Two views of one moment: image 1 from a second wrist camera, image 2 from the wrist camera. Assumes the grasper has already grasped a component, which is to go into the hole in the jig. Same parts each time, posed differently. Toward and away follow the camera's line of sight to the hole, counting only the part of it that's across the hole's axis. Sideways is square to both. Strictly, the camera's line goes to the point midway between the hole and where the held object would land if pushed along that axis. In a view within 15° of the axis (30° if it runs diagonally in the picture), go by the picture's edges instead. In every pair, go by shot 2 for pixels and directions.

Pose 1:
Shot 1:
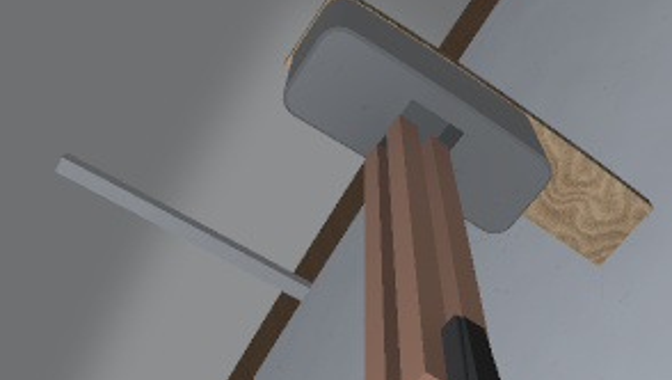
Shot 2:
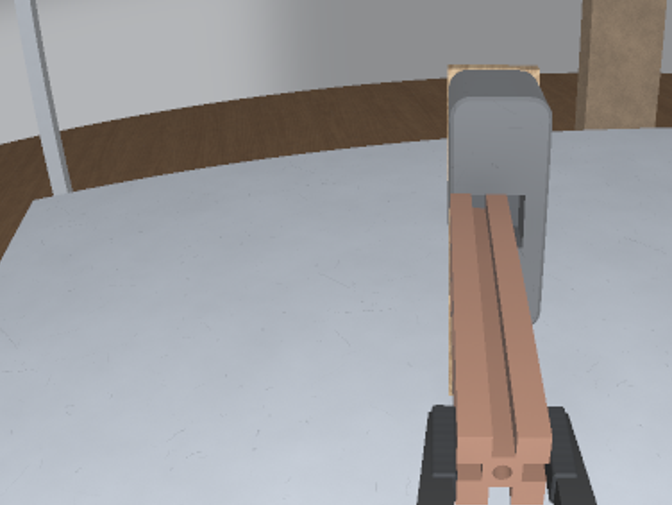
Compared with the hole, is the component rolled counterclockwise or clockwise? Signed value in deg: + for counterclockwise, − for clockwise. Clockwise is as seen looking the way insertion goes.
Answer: -1
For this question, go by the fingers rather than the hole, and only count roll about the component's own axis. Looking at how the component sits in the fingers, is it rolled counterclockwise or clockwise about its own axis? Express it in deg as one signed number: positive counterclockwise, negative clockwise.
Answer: 0
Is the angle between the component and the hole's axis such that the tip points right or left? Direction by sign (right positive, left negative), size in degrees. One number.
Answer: 0
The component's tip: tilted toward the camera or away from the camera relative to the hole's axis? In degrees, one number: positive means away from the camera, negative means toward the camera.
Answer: 0
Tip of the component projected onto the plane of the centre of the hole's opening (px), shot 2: (477, 219)
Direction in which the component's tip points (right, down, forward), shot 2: [0.00, -0.63, 0.78]
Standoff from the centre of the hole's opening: 0.2 mm

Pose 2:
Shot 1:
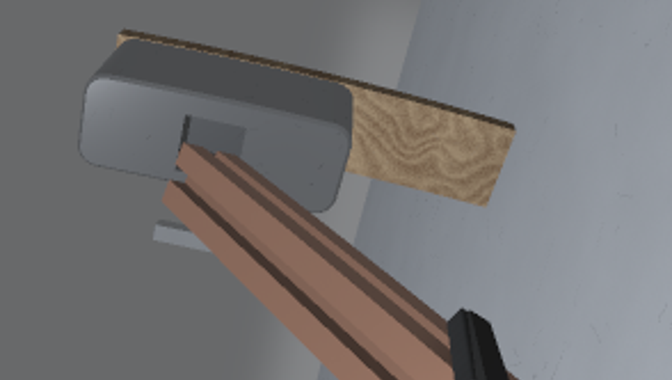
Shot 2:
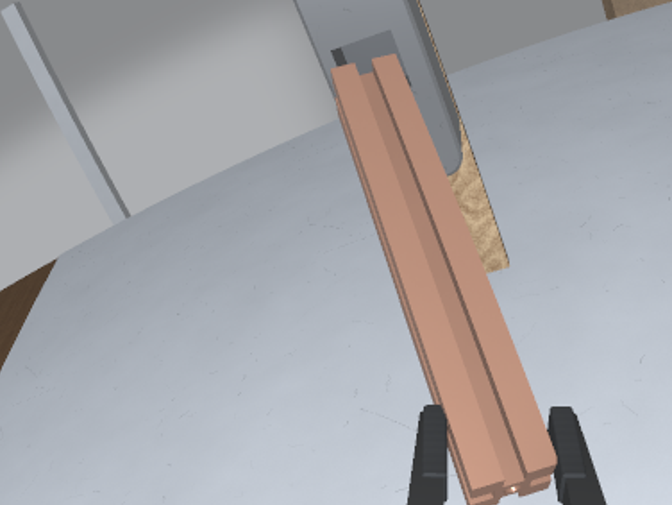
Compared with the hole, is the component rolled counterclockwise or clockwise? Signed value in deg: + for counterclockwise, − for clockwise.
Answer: -13
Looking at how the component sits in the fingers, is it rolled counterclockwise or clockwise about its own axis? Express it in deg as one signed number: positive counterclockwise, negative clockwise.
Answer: 1
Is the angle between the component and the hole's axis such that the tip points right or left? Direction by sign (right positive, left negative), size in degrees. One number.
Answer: -17
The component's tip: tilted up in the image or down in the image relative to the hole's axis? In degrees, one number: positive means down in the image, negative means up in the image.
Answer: -29
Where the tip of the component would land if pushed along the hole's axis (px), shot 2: (371, 68)
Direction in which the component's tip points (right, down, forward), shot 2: [-0.30, -0.89, 0.34]
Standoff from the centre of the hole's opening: 22.5 mm

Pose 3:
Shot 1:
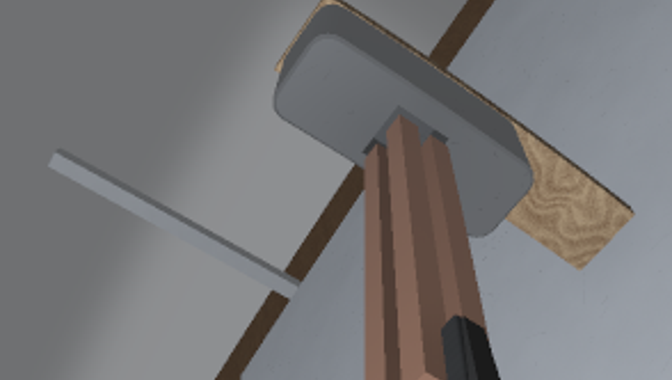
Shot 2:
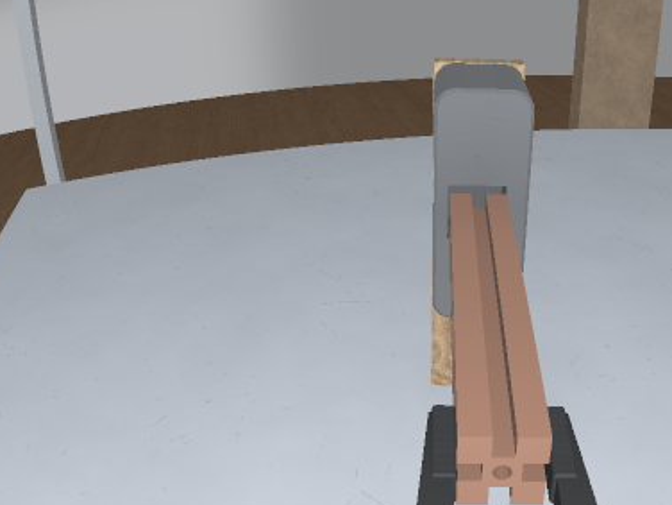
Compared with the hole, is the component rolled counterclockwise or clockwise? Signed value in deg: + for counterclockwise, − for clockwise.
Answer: 0
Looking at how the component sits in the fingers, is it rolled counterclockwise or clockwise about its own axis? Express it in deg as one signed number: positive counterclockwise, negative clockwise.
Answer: 0
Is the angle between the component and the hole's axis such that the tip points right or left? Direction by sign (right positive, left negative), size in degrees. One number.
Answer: 0
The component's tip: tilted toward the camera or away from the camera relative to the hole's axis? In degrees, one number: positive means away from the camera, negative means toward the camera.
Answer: 0
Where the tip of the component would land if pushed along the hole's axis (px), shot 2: (476, 212)
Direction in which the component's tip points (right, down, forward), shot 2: [0.00, -0.63, 0.78]
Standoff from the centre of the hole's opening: 6.4 mm

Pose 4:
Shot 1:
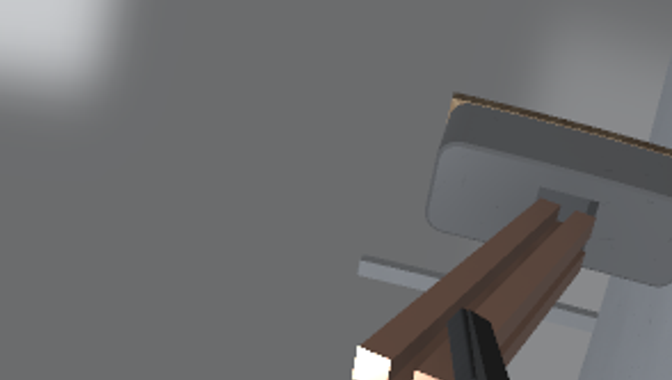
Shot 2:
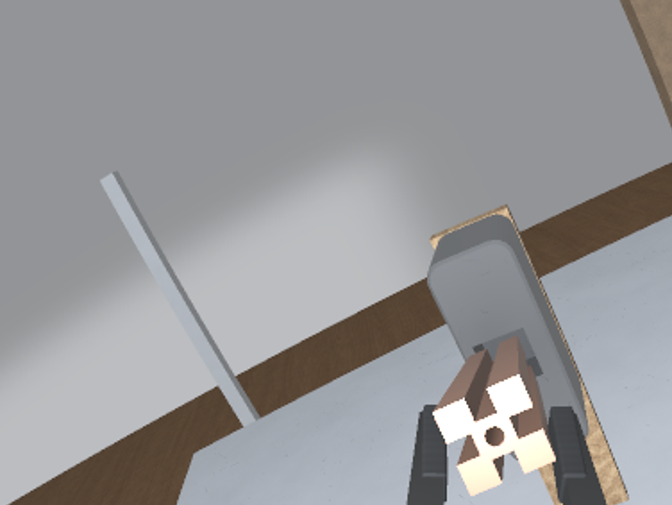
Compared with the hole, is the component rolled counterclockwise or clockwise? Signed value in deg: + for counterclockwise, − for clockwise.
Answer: 1
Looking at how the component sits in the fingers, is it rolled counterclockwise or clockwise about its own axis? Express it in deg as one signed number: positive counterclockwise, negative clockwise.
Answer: 25
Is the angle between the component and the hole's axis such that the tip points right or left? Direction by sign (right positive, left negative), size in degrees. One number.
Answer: 1
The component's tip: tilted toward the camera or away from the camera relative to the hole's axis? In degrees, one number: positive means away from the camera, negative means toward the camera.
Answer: 19
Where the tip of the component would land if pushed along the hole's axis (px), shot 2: (503, 362)
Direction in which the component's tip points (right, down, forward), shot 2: [0.09, -0.17, 0.98]
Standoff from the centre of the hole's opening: 6.5 mm

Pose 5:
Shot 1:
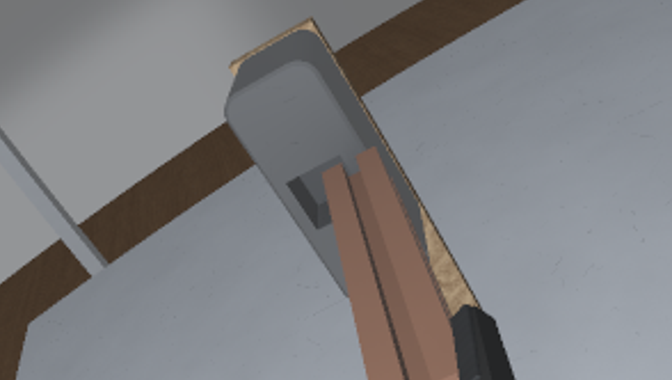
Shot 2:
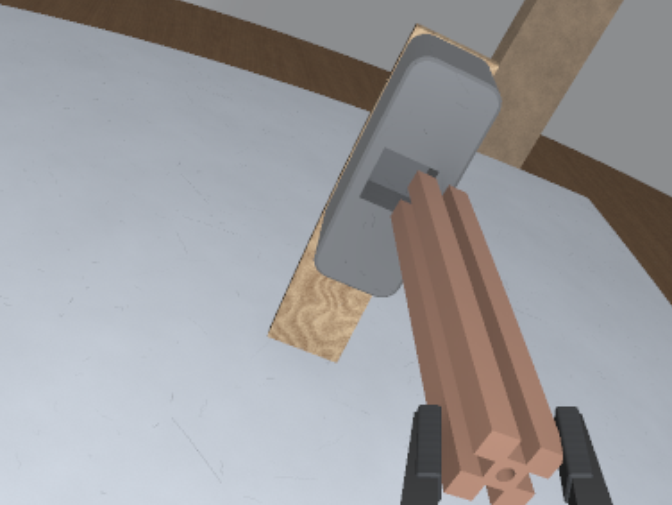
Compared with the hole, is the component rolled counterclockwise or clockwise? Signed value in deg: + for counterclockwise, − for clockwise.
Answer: -3
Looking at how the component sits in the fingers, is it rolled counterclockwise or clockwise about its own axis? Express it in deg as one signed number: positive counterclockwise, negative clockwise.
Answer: -30
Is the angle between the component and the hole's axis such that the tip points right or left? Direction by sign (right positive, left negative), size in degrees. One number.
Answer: -6
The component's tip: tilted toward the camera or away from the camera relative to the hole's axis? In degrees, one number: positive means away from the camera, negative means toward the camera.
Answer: -2
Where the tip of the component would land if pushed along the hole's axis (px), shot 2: (428, 201)
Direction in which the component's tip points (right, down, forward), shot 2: [-0.14, -0.66, 0.73]
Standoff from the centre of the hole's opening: 3.1 mm

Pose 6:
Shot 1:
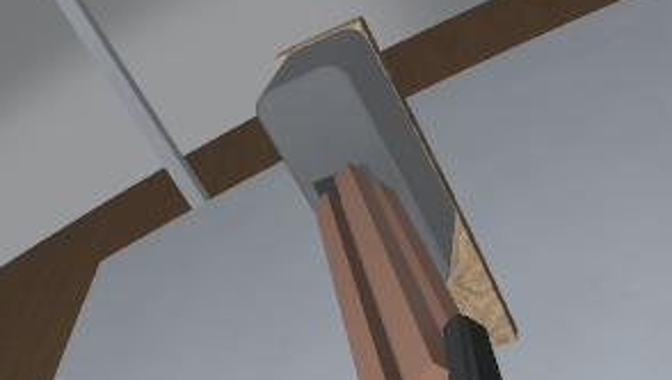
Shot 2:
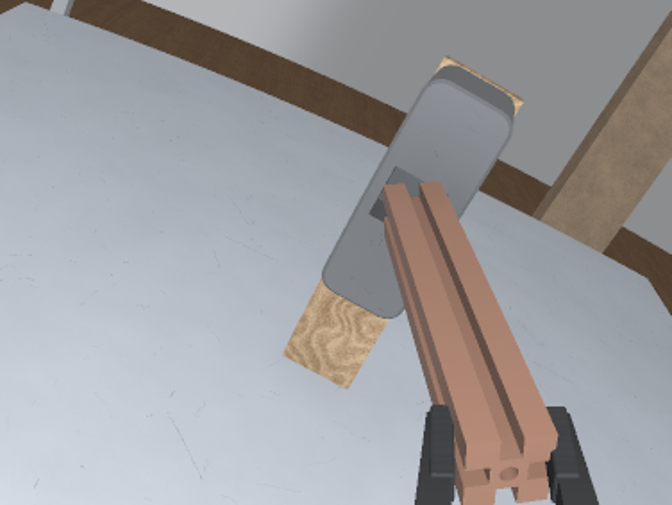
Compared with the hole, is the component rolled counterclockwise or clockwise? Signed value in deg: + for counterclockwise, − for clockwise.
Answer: 28
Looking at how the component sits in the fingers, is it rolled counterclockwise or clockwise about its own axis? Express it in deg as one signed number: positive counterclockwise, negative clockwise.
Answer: -1
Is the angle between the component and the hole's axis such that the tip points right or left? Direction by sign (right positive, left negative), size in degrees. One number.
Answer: -19
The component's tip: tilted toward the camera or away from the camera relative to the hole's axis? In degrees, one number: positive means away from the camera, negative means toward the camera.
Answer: 0
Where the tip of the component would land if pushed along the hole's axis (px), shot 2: (413, 205)
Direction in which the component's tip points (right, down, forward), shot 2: [-0.19, -0.65, 0.74]
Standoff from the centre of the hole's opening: 4.4 mm
